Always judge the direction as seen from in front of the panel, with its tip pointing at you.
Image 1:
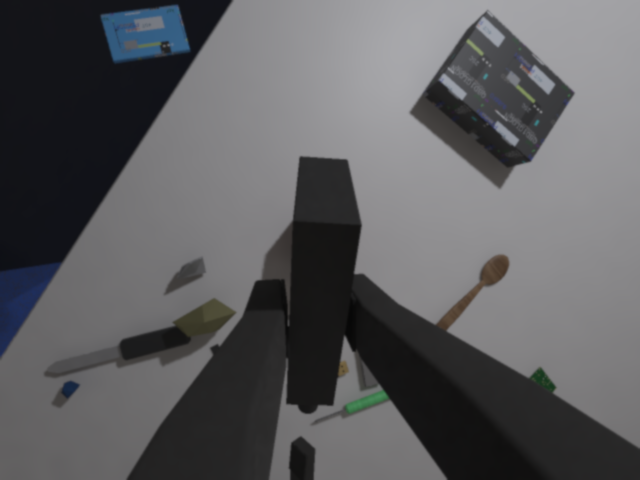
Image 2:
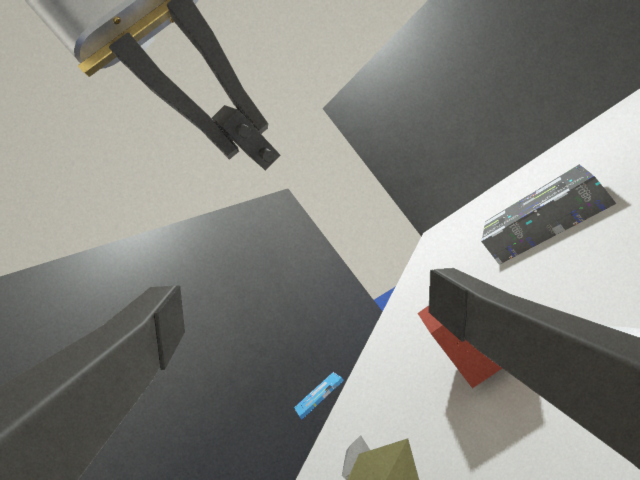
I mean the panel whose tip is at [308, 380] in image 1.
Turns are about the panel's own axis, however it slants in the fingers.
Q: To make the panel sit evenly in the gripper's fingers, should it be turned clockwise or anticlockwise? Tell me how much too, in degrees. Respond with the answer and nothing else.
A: clockwise, 7°

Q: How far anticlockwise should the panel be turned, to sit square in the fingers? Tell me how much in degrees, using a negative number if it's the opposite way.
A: -7

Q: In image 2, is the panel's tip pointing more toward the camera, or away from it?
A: toward
